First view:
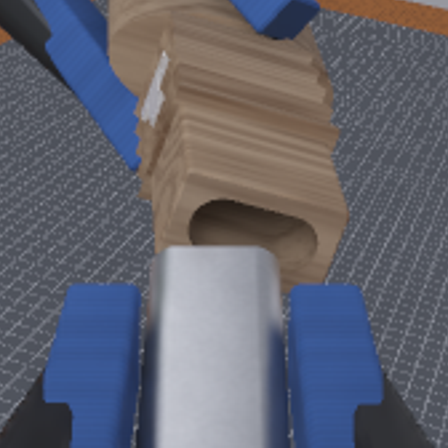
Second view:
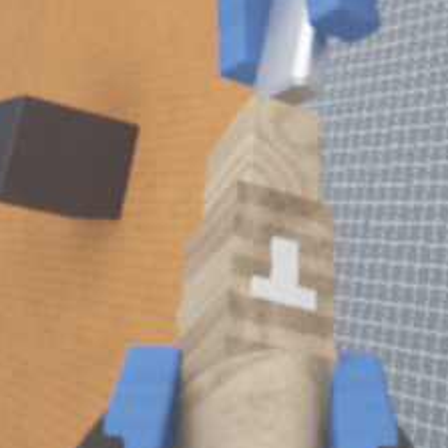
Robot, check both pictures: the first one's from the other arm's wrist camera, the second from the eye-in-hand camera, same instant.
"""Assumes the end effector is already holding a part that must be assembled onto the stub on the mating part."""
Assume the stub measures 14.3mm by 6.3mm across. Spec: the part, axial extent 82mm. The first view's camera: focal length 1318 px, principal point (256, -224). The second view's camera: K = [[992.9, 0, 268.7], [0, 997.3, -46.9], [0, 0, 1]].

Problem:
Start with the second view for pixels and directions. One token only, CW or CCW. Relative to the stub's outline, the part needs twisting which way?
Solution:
CW
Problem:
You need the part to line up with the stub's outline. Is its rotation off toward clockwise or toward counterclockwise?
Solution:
It's off toward counterclockwise.
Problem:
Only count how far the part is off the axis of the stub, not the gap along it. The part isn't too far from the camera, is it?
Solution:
Yes, it is.
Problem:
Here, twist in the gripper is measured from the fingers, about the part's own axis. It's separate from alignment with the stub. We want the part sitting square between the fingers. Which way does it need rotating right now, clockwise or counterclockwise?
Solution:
It needs rotating counterclockwise, by 22.3°.
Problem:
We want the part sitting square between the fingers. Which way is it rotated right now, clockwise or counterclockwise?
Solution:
Right now it's rotated clockwise, by 22.3°.
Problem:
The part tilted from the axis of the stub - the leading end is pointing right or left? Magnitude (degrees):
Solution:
6.9 degrees left
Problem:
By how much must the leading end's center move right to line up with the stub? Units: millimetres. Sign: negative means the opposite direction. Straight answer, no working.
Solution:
2.4
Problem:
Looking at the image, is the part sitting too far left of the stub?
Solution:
Yes
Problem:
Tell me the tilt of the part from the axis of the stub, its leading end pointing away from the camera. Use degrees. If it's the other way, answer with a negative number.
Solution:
1.2
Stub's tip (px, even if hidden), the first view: (215, 264)
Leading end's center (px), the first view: (253, 236)
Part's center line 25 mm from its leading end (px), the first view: (233, 131)
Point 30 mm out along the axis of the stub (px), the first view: (217, 115)
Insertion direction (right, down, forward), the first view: [0.02, 0.31, -0.95]
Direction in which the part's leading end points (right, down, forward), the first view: [0.11, 0.22, -0.97]
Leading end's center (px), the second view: (263, 135)
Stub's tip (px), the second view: (285, 101)
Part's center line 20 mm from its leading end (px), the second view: (256, 248)
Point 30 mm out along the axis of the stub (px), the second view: (252, 270)
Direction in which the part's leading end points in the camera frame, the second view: [0.04, -0.71, 0.70]
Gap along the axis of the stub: 5.0 mm
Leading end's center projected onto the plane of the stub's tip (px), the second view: (268, 110)
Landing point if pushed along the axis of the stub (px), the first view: (254, 265)
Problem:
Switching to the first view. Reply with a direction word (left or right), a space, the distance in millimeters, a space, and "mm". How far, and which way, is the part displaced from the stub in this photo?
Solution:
right 4.3 mm
